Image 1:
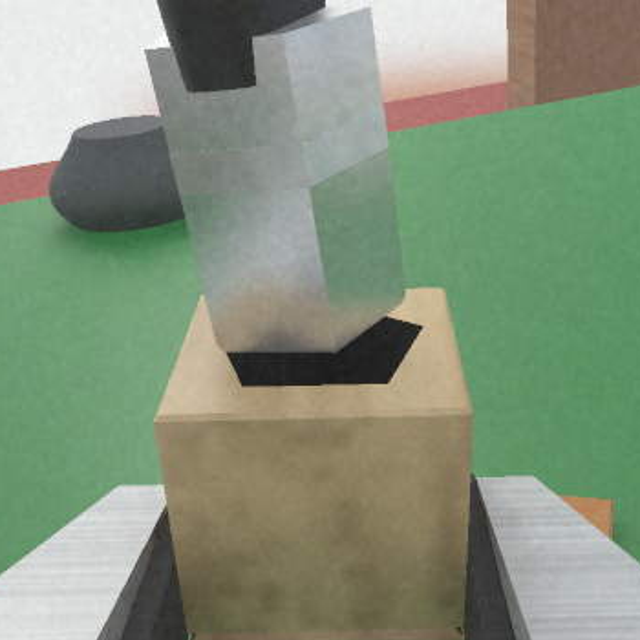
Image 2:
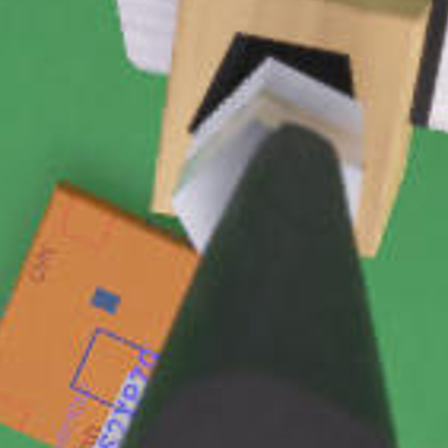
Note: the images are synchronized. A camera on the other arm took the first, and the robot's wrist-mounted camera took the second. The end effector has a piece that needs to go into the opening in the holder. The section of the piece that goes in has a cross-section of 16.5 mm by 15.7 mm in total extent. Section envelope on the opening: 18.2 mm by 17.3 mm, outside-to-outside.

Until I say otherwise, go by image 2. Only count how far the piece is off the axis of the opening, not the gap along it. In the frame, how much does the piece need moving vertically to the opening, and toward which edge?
1.7 mm, toward the top edge
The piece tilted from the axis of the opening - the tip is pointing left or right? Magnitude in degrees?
6.7 degrees left
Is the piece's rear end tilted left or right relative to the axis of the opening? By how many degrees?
6.7 degrees right
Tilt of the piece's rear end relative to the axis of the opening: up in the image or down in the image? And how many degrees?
1.0 degrees down
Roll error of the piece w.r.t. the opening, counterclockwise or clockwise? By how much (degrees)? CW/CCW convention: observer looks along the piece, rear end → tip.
17.3 degrees clockwise
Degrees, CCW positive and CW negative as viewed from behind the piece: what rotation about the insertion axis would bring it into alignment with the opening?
17.3°
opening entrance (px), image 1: [318, 342]
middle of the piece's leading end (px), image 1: [306, 316]
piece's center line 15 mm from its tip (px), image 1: [273, 137]
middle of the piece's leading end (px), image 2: [284, 142]
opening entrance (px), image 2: [280, 120]
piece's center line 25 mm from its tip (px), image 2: [269, 224]
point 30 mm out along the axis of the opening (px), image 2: [218, 209]
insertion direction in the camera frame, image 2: [0.16, -0.39, 0.91]
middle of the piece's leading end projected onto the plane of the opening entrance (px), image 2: [287, 137]
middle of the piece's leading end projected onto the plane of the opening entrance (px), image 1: [307, 335]
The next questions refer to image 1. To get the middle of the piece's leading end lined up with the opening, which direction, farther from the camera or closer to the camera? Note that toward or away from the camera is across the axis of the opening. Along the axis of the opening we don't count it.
closer
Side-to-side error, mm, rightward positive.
-0.9 mm
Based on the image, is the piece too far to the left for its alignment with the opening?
Yes
